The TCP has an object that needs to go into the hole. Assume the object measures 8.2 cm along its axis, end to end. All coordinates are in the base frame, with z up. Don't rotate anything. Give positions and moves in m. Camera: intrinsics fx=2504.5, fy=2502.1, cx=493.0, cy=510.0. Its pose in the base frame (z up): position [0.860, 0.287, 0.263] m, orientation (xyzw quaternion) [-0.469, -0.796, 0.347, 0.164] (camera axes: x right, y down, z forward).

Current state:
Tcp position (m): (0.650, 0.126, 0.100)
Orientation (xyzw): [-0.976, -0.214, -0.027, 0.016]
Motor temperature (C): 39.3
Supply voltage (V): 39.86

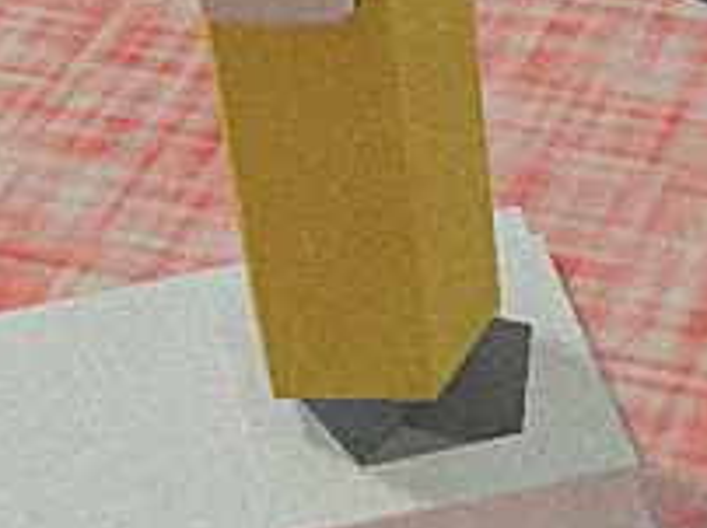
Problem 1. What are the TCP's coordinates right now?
(0.650, 0.126, 0.100)
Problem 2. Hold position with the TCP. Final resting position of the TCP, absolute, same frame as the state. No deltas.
(0.650, 0.126, 0.100)
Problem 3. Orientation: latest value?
[-0.976, -0.214, -0.027, 0.016]
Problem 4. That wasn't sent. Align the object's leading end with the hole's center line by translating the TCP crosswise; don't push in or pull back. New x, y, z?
(0.651, 0.134, 0.100)
